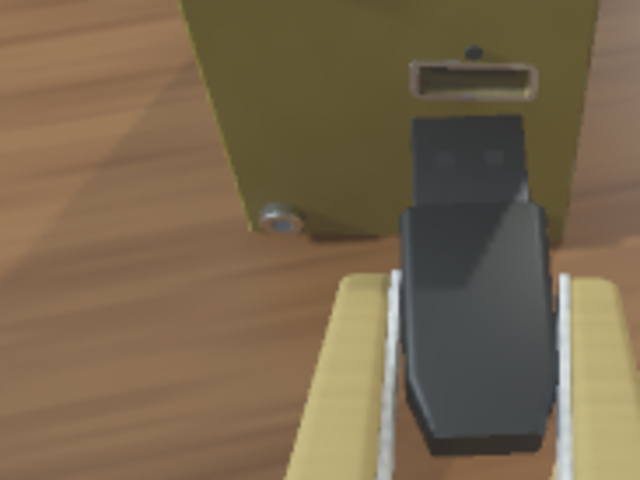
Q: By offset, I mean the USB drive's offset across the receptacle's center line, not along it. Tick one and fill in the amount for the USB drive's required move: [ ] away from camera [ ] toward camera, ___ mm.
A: Away from camera, 1.6 mm
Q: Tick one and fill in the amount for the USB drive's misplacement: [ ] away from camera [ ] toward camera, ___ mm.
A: Toward camera, 1.6 mm
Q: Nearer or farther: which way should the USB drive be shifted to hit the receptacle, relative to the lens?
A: Farther
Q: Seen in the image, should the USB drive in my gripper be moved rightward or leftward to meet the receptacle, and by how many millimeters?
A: Rightward, 0.6 mm
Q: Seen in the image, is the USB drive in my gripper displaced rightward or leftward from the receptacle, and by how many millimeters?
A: Leftward, 0.6 mm
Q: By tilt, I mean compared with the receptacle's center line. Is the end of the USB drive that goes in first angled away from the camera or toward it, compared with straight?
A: away
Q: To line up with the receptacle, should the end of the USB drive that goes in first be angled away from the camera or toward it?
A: toward
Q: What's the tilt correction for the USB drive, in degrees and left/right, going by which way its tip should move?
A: 4° right
